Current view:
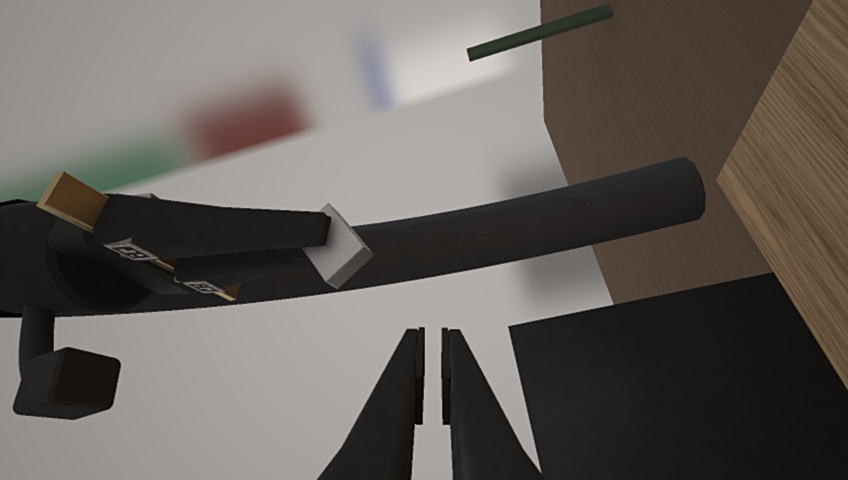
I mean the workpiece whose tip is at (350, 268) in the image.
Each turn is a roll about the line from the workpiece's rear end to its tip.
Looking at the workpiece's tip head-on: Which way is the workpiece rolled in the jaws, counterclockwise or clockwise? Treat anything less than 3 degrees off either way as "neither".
Counterclockwise
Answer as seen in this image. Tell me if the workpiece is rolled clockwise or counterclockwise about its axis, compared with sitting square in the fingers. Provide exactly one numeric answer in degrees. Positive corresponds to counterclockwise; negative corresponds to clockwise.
+4
